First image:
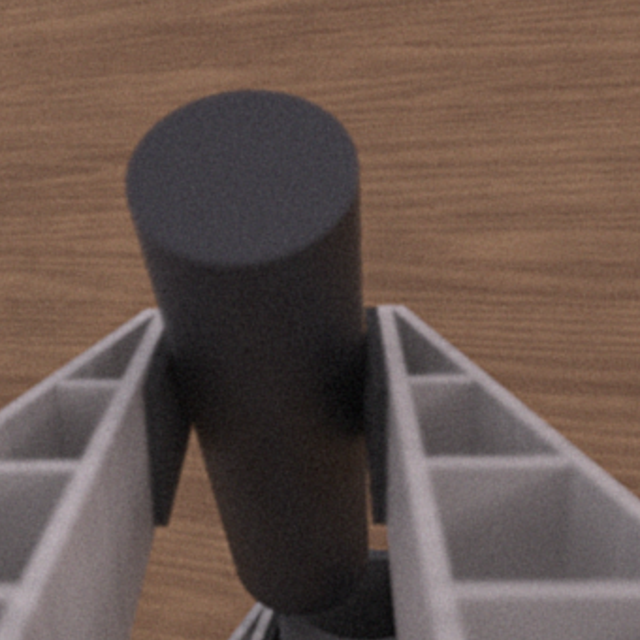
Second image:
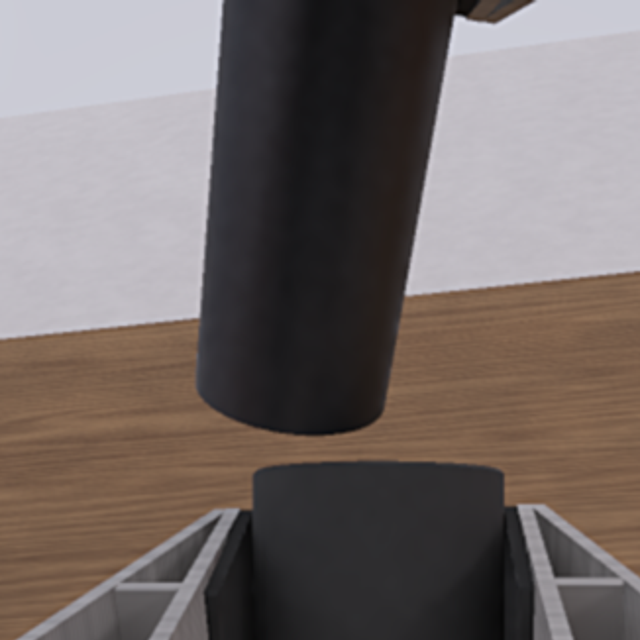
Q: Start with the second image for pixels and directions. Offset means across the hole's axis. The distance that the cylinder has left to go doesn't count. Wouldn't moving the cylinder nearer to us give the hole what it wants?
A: No
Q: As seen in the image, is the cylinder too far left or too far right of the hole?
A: Too far left
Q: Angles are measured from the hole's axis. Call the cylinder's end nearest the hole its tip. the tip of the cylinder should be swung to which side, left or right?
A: right
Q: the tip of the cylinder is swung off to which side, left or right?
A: left
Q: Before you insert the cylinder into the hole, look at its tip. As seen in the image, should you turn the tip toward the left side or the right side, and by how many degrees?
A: The right side, 8 degrees
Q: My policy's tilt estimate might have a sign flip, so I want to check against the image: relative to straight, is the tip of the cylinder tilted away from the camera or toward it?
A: The tip is tilted away from the camera.
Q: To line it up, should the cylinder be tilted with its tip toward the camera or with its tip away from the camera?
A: Tilt it 33° with its tip toward the camera.
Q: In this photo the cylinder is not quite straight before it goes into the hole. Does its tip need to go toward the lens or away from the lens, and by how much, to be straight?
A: Toward the lens, 33°
